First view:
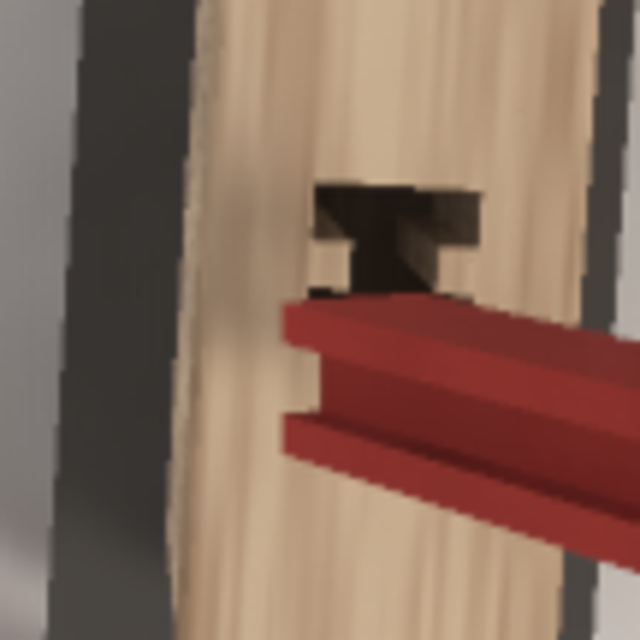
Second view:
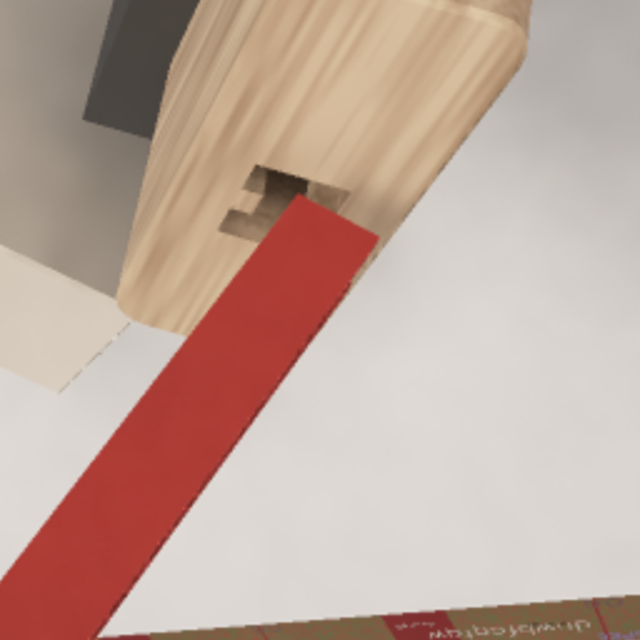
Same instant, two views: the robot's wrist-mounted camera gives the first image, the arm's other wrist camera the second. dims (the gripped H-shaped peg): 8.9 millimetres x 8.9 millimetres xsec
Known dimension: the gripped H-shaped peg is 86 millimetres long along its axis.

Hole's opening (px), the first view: (394, 268)
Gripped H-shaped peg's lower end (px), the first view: (350, 372)
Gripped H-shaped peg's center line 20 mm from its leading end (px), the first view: (505, 414)
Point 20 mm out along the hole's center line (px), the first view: (422, 300)
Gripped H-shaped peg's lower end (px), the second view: (322, 245)
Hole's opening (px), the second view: (282, 212)
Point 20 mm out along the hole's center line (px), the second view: (254, 362)
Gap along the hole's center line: 8.4 mm
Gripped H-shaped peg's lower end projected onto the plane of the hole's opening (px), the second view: (332, 182)
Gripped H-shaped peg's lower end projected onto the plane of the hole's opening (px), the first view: (341, 355)
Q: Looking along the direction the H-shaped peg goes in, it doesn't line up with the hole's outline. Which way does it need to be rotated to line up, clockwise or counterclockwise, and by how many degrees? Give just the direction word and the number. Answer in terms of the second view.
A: clockwise 4
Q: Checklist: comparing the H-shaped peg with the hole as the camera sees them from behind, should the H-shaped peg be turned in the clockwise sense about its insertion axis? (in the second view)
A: Yes
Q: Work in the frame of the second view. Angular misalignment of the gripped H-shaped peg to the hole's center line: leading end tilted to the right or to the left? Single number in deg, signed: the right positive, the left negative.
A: +20
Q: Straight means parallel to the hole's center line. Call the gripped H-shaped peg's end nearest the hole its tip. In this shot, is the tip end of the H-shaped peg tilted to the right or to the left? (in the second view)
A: It's tilted to the right.
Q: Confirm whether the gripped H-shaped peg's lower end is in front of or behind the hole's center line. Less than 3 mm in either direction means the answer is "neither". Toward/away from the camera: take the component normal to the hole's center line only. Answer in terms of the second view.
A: In front
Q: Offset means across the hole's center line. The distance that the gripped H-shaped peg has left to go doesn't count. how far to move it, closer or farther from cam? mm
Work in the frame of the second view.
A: farther, 4.4 mm
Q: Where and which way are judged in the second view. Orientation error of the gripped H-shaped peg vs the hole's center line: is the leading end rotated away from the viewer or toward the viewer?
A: Away
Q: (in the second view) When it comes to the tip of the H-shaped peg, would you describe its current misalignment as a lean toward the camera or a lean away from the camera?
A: Away
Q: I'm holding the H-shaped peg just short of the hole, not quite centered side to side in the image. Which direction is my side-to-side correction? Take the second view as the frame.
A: Leftward.
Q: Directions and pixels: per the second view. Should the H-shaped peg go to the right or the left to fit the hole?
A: It should go to the left.
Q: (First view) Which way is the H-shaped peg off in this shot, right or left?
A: It's off to the left.
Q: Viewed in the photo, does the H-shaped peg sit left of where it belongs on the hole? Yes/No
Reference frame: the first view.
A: Yes
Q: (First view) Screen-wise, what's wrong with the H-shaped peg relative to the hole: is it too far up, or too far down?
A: It's too far down on the screen.
